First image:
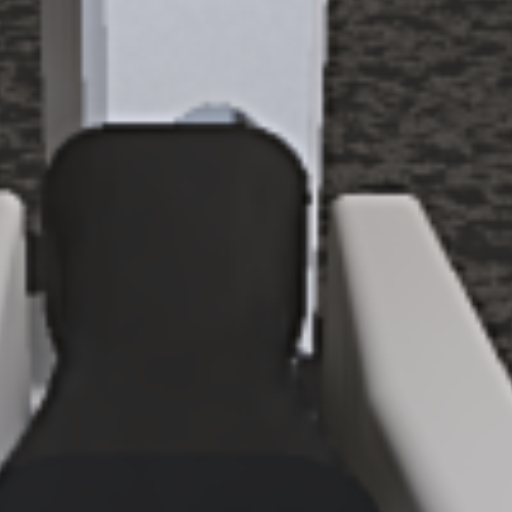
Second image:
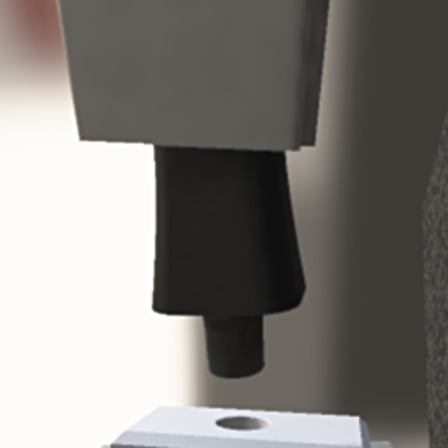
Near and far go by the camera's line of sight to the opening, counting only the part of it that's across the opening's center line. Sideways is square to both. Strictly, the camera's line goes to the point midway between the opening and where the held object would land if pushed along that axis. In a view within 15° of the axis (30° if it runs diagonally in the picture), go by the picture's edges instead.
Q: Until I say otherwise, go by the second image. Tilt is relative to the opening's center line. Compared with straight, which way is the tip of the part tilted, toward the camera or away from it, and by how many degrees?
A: Away from the camera, 11.5°
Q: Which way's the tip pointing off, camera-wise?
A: Away from the camera.
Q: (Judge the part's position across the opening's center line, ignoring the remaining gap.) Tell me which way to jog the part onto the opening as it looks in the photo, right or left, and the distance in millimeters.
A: Right, 1 millimeter
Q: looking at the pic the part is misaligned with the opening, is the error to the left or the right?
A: to the left
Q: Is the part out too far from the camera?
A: No
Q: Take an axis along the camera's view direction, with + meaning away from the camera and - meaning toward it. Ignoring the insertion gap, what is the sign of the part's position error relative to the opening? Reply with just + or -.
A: -
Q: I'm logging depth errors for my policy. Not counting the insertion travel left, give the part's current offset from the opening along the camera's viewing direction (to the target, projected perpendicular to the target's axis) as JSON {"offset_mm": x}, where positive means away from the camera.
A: {"offset_mm": -5}
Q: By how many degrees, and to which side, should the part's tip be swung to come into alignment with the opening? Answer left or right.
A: 4.2 degrees, left
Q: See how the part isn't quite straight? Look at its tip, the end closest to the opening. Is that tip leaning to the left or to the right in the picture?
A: Right
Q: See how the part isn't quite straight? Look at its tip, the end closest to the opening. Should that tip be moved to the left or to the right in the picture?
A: Left
